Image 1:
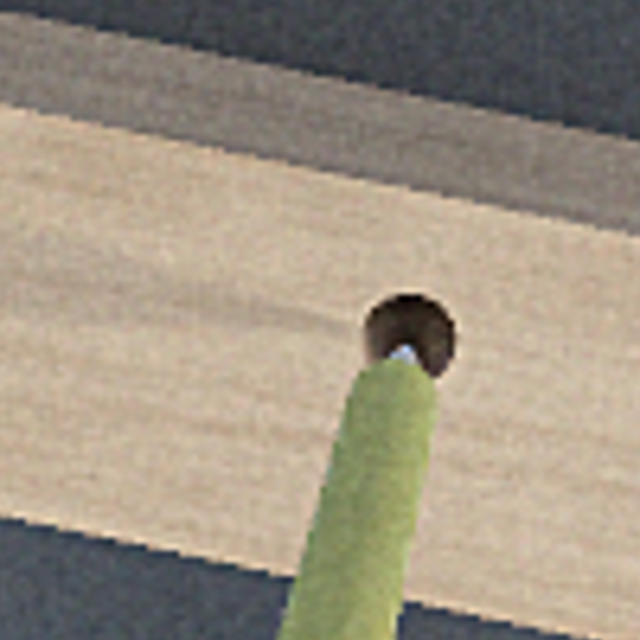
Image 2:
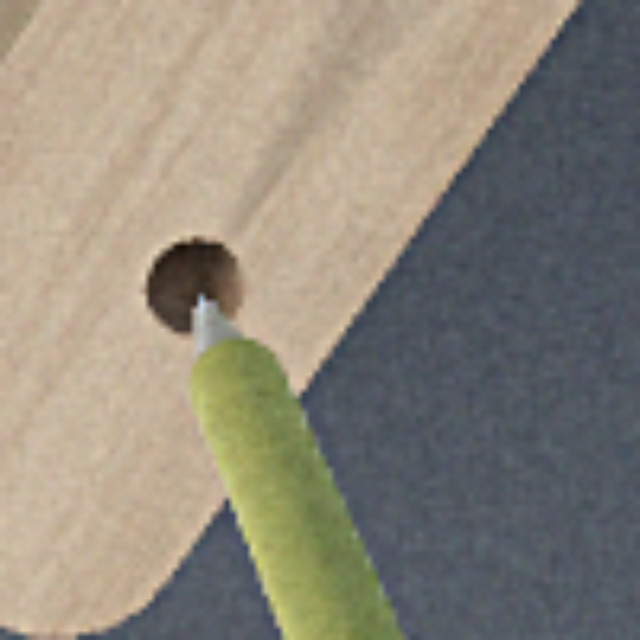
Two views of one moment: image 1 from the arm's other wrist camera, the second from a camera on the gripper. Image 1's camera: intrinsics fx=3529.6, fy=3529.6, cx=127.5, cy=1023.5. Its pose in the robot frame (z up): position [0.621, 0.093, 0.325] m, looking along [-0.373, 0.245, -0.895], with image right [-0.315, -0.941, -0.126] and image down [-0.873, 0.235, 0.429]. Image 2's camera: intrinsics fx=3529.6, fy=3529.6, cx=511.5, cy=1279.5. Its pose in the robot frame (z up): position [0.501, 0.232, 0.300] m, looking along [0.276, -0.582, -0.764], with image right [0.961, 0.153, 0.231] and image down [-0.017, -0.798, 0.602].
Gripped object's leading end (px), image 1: (406, 349)
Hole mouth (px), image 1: (408, 340)
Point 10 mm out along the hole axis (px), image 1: (401, 372)
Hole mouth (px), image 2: (195, 287)
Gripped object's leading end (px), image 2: (201, 301)
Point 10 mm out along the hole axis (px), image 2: (217, 338)
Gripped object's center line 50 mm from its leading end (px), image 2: (322, 587)
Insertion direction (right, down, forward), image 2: [-0.23, -0.60, 0.76]
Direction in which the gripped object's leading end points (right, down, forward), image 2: [-0.23, -0.59, 0.77]
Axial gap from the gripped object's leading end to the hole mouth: 3 mm
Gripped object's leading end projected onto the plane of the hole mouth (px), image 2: (195, 287)
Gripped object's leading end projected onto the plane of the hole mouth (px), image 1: (408, 340)
